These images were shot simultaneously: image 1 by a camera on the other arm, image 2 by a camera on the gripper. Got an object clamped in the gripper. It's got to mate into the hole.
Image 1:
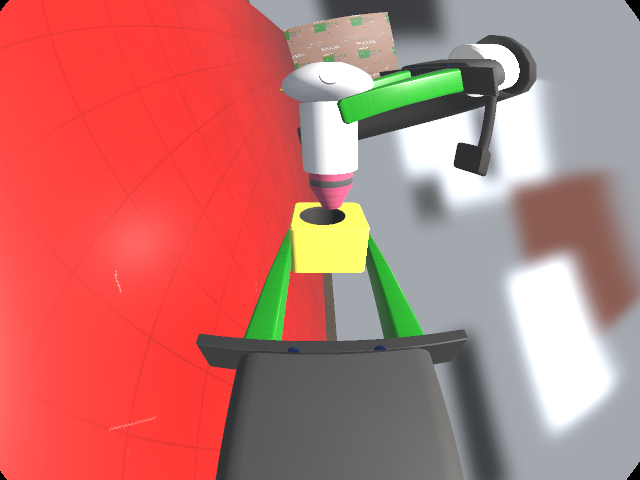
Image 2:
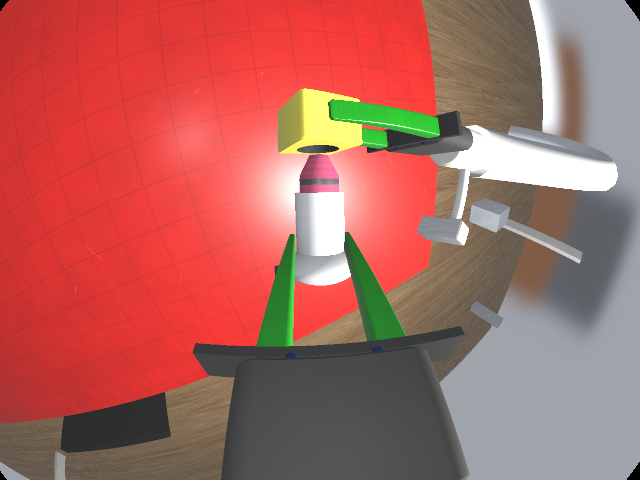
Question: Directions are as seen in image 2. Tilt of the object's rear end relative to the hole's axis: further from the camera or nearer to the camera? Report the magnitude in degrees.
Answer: Further, 3 degrees
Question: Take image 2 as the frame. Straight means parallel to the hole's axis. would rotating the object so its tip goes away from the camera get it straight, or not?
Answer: yes
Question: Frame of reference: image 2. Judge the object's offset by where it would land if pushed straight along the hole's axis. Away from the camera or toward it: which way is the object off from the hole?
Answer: toward
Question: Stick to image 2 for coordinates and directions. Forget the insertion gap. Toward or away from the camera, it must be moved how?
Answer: Away from the camera
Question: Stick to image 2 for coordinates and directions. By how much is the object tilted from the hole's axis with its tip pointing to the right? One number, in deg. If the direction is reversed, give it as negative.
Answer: 1
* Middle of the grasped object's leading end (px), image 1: (331, 205)
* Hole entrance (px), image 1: (322, 214)
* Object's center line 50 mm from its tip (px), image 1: (329, 130)
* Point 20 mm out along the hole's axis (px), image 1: (322, 186)
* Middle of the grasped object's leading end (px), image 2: (318, 155)
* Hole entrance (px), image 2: (318, 149)
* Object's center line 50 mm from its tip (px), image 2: (320, 225)
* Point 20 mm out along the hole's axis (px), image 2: (319, 176)
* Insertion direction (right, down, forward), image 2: [-0.04, -0.98, -0.17]
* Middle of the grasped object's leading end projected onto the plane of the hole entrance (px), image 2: (318, 147)
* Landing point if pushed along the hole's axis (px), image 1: (331, 213)
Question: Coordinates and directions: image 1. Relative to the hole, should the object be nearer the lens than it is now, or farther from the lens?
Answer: Nearer
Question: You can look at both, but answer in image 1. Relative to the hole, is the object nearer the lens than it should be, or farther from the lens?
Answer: Farther
